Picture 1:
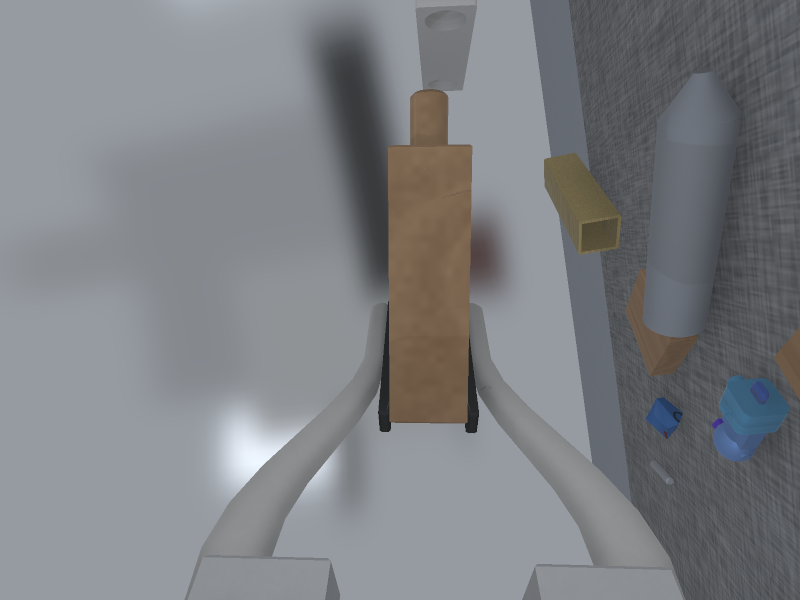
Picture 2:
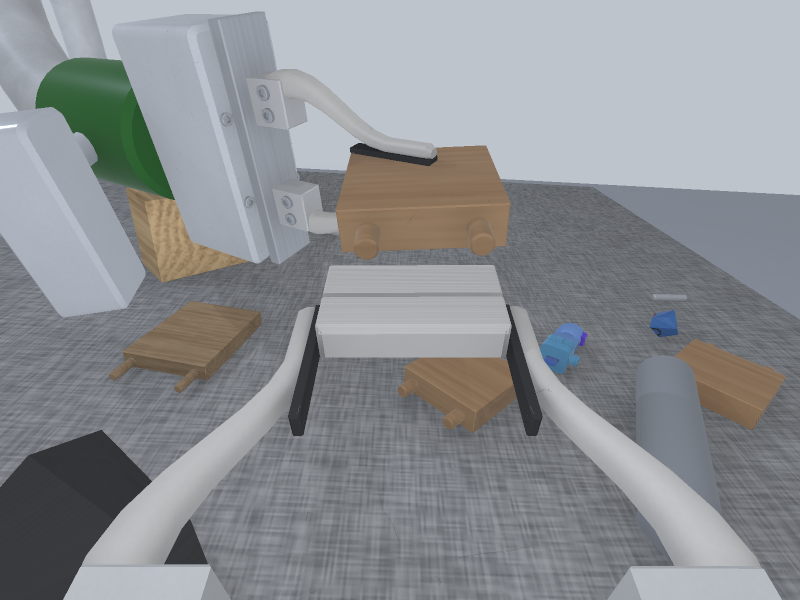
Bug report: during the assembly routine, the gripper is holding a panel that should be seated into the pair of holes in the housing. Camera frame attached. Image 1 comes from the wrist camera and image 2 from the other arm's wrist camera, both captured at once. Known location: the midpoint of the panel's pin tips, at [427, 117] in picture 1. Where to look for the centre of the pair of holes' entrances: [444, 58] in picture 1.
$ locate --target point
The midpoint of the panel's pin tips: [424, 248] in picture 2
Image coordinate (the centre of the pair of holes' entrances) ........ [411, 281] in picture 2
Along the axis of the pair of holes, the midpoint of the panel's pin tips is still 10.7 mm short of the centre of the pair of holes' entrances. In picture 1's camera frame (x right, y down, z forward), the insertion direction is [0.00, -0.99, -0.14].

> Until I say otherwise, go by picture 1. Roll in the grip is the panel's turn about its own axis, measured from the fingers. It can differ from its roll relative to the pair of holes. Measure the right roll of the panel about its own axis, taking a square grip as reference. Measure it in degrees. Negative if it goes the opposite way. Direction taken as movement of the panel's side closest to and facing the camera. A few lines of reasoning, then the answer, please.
Across its tip, its midline runs from [412, 117] to [443, 117]
Square in the fingers, that would run from [412, 117] to [443, 117]
So it's rolled about 0°
So: 0
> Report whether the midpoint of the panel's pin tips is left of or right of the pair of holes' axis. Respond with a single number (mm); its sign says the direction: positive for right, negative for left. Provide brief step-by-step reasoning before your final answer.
Tip at [427, 117], pair of holes at [444, 58]
Gap along the axis ≈ 10.7 mm
Pushed straight in, it lands at [427, 65]
Its miss has a component of 16.3 px left
Scale that way ≈ 4.8 px/mm
Offset = 16.3 / 4.8 = 3.4 mm
So: -3.4
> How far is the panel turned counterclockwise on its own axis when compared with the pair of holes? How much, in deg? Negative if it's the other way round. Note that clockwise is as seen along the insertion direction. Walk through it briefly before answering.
Across its tip, its midline runs from [412, 117] to [443, 117]
Matched to the pair of holes, that would run from [412, 118] to [443, 117]
So it's rolled about 2° clockwise
So: -2
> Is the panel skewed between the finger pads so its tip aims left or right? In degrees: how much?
0°
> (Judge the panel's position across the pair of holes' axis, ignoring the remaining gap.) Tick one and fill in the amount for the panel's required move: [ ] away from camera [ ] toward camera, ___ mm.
Toward camera, 3.5 mm
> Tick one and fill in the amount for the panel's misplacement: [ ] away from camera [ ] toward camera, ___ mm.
Away from camera, 3.5 mm
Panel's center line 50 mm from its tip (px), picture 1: [426, 343]
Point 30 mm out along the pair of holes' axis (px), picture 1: [442, 207]
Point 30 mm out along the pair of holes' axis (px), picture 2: [410, 225]
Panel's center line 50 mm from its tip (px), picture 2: [419, 176]
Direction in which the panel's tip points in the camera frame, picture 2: [-0.01, 0.61, -0.79]
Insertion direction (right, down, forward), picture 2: [-0.01, 0.61, -0.79]
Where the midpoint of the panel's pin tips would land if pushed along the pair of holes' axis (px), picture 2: [425, 270]
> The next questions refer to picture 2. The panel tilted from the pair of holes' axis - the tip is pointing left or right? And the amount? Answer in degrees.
0°
